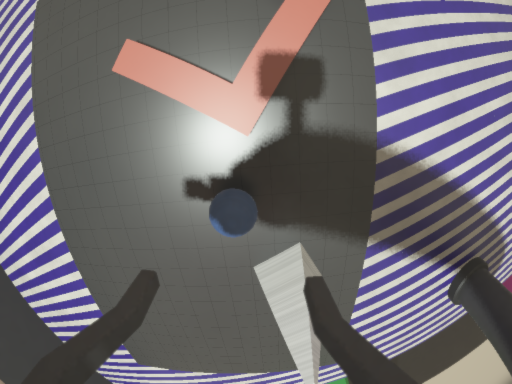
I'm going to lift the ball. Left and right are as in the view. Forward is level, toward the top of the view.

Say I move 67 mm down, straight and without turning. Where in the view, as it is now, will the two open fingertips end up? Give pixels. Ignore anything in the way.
[188, 222] and [287, 224]

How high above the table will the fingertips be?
42 mm

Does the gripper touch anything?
No
